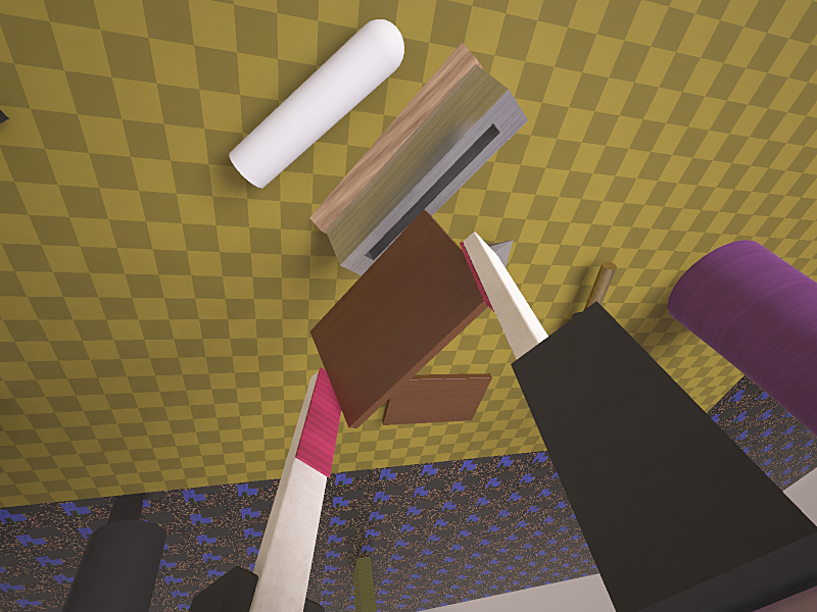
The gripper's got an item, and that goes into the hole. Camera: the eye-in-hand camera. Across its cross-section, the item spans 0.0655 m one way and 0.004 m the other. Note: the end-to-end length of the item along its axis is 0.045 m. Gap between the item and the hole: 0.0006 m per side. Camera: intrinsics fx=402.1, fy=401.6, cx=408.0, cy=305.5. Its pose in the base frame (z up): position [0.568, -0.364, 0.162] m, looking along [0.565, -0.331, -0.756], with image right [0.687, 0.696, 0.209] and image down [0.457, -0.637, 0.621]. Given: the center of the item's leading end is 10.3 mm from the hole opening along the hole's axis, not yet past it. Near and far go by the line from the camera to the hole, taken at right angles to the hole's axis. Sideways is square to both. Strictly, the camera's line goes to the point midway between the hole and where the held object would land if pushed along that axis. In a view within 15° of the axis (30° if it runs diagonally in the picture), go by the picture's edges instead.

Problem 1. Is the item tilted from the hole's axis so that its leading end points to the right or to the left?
left
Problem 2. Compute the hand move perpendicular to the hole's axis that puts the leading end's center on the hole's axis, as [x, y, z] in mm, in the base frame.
[3.9, 35.3, -1.0]
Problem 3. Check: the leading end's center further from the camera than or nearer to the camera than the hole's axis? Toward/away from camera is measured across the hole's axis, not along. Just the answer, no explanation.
further
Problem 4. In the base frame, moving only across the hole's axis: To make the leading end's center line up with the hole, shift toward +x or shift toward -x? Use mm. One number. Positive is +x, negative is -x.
3.9
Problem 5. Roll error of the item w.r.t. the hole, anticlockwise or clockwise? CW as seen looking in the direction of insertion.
clockwise
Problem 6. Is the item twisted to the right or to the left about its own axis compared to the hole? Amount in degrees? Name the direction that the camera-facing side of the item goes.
right, 2°
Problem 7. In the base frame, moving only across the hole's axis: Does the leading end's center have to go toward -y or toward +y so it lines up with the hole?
+y
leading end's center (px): (367, 275)
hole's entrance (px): (428, 197)
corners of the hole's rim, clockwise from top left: (493, 123), (500, 132), (373, 260), (364, 255)
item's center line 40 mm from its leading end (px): (413, 352)
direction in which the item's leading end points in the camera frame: [-0.43, -0.66, 0.61]
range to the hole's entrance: 15.6 cm
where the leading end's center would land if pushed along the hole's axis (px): (358, 257)
